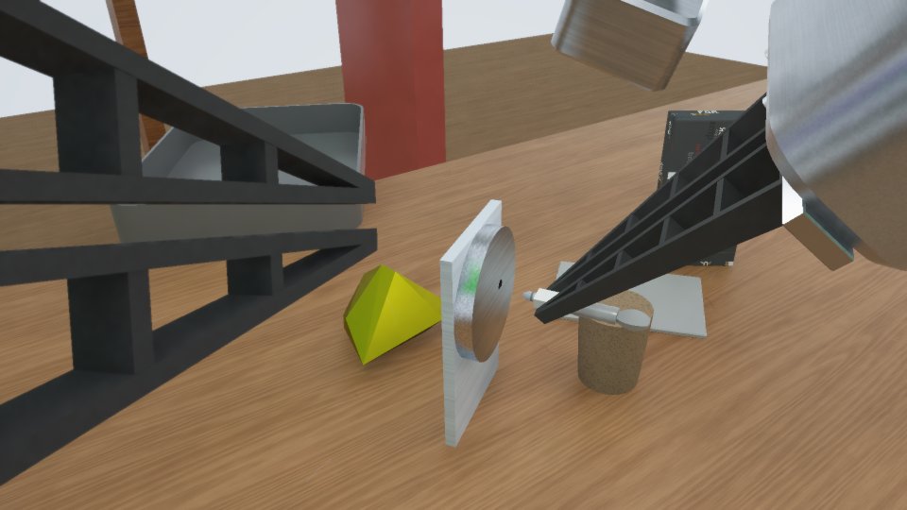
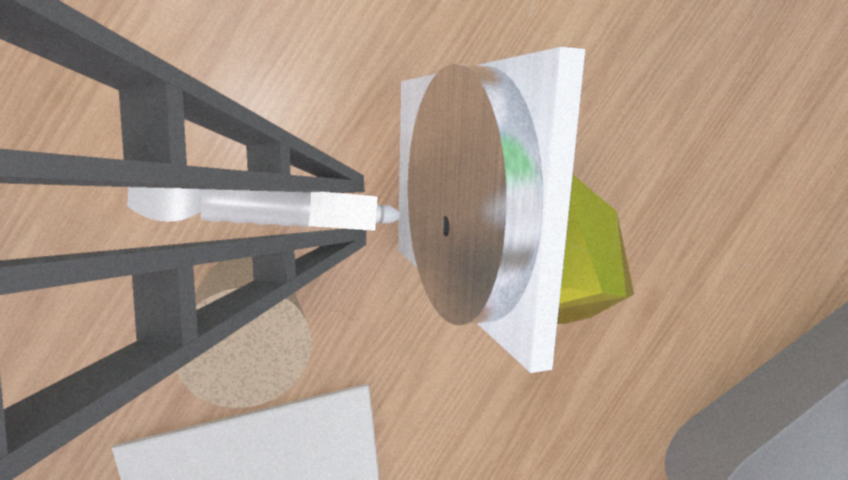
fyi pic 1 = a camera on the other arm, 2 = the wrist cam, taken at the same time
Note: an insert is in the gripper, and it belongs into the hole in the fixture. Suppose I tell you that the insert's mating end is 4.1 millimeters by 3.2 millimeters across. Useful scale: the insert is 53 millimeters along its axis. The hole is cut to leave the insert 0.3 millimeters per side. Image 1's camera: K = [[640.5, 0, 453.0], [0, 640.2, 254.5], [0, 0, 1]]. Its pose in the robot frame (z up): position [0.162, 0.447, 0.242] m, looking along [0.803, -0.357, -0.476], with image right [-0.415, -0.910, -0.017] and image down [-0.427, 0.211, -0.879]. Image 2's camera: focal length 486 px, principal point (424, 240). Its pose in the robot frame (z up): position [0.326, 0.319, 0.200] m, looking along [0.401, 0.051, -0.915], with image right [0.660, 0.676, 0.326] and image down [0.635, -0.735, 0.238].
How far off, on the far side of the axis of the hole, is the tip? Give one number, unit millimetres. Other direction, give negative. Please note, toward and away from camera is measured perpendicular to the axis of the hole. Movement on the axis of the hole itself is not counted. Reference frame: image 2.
0.4
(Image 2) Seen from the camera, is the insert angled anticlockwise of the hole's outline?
Yes
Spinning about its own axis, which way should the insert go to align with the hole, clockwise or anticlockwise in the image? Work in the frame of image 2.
It should go clockwise.
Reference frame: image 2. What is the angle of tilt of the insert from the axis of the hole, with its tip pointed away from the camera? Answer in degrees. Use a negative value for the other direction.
3
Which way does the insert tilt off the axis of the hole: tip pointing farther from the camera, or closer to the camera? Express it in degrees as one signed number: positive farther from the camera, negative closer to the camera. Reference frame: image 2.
3
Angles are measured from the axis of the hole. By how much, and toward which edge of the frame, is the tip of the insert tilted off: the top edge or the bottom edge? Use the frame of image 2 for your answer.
6° toward the bottom edge
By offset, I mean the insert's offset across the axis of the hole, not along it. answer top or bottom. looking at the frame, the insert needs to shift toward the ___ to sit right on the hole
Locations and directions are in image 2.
bottom
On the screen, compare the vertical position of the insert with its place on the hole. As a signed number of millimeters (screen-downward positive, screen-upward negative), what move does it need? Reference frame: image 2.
+3.0 mm
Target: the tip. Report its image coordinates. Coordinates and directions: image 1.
(523, 294)
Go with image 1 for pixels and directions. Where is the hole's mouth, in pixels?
(500, 284)
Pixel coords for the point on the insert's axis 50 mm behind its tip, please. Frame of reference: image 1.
(640, 321)
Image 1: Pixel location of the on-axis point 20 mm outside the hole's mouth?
(544, 293)
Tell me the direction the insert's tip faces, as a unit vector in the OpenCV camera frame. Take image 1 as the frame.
[-0.88, -0.19, 0.44]
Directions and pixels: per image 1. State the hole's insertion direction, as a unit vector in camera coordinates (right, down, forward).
[-0.93, -0.16, 0.33]
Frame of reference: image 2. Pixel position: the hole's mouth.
(445, 226)
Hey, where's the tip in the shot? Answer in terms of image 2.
(398, 215)
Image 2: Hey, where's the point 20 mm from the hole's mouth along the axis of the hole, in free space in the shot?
(362, 230)
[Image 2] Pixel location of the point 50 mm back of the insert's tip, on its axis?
(149, 196)
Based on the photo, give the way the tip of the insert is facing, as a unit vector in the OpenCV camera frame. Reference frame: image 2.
[0.93, 0.05, 0.38]
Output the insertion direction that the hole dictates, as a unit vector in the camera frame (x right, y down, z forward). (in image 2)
[0.94, -0.05, 0.32]
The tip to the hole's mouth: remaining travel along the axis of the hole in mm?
11.4 mm
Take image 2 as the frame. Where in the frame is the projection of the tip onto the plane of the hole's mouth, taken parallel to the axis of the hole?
(444, 213)
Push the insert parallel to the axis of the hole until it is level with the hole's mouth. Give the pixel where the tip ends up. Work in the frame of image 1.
(498, 289)
